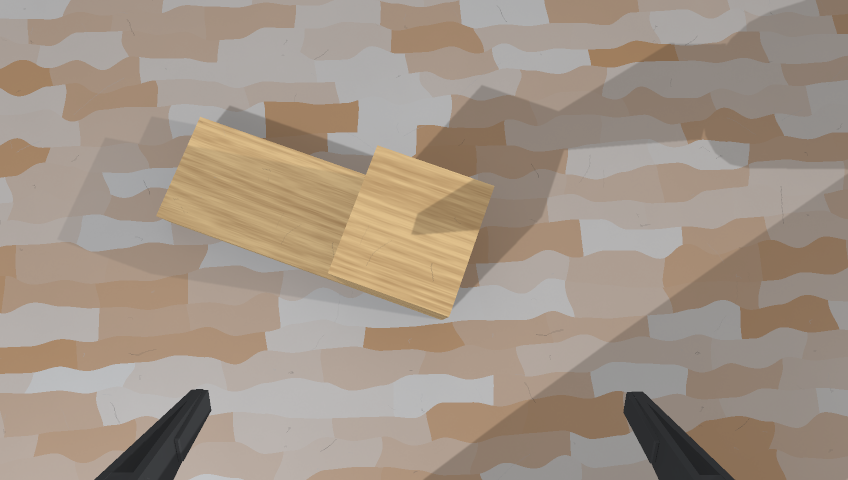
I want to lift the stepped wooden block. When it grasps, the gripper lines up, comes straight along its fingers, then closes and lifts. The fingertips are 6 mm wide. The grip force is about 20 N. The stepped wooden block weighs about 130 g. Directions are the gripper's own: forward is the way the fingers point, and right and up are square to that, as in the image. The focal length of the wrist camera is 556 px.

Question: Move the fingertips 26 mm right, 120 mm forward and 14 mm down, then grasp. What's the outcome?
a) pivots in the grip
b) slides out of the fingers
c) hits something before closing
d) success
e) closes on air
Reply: c

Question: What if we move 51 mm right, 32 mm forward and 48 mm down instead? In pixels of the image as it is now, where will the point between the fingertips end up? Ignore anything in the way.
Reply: (581, 465)

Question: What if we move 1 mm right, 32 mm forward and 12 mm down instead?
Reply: (421, 365)

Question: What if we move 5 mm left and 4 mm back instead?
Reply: (393, 411)

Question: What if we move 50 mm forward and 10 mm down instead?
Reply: (418, 328)

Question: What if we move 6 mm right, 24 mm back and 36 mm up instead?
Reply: (457, 309)

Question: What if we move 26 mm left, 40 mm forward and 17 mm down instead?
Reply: (334, 364)
